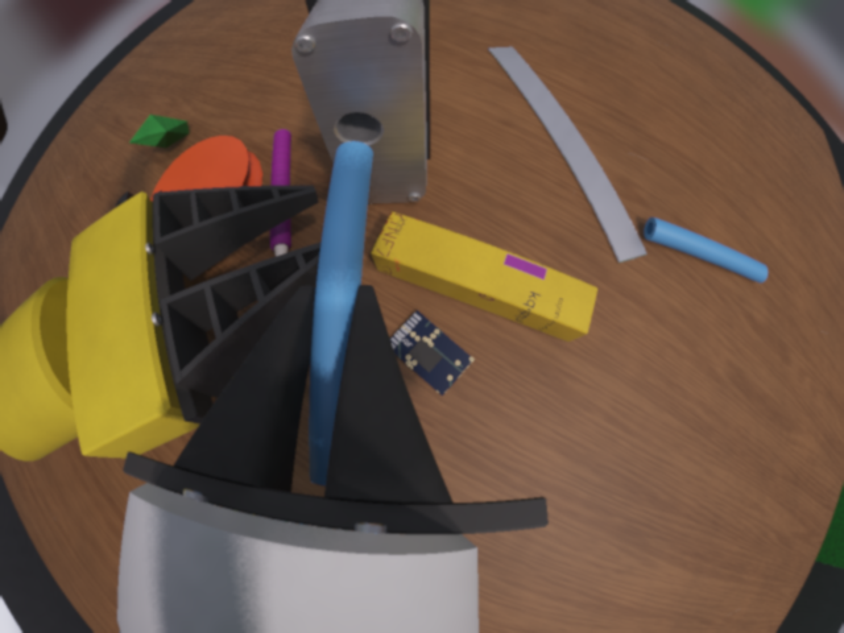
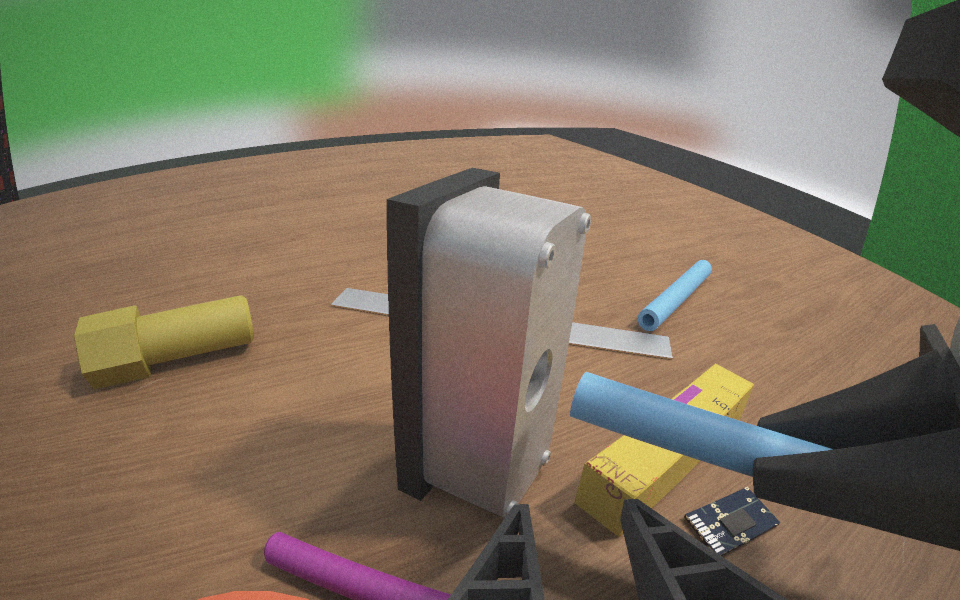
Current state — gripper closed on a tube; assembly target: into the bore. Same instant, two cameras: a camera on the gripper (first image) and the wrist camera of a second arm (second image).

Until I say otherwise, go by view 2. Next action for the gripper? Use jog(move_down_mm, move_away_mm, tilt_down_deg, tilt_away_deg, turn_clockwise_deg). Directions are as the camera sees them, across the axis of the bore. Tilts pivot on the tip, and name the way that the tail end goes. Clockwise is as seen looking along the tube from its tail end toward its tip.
jog(0.0, 0.0, 0, 0, 0)

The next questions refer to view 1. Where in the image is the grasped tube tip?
(354, 153)

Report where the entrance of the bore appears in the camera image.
(358, 130)

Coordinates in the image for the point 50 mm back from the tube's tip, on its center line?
(338, 290)

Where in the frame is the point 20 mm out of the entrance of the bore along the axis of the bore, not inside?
(351, 171)

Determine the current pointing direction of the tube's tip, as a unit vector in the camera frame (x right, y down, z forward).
[0.00, -0.97, 0.25]

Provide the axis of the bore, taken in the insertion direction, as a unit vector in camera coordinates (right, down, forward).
[0.00, -0.97, 0.25]

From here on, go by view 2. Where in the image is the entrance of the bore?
(539, 380)

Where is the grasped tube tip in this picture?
(578, 394)

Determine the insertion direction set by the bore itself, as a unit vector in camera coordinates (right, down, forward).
[-0.87, -0.27, 0.40]

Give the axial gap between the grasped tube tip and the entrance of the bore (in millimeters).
12 mm

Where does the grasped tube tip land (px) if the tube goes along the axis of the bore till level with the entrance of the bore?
(539, 380)

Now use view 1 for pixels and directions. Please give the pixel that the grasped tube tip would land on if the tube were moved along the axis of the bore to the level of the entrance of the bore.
(358, 130)
